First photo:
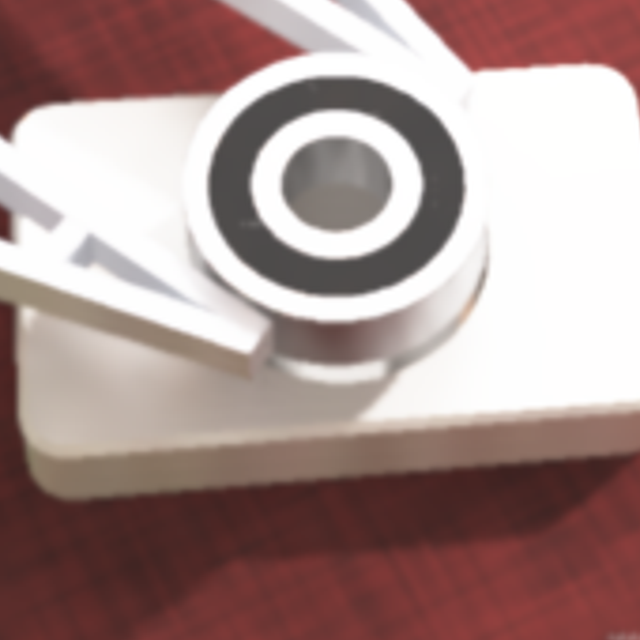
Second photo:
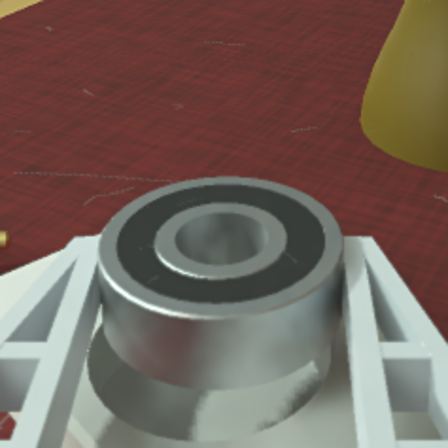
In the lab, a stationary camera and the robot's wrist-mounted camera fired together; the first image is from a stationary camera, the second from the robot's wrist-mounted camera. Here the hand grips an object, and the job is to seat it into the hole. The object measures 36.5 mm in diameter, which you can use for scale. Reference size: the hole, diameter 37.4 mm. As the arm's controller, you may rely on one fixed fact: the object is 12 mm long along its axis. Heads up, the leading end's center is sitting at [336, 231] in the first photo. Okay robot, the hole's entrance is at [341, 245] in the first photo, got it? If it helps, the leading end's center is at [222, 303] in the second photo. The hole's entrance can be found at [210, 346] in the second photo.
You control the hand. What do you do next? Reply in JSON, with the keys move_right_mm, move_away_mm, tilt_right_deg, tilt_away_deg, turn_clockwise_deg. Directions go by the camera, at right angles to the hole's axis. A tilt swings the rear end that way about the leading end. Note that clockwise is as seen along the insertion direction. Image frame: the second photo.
{"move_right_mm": -2.1, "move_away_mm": -0.7, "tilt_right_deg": 0, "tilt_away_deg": 0, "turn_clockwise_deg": 0}
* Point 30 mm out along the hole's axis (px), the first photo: [341, 119]
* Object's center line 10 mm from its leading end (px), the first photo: [336, 190]
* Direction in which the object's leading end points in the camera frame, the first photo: [-0.02, 0.54, 0.84]
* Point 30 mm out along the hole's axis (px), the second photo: [205, 174]
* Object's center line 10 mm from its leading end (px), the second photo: [221, 247]
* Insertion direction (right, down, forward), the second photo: [0.00, 0.95, 0.31]
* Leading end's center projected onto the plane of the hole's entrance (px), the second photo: [223, 343]
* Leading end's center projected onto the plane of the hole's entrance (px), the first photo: [337, 260]
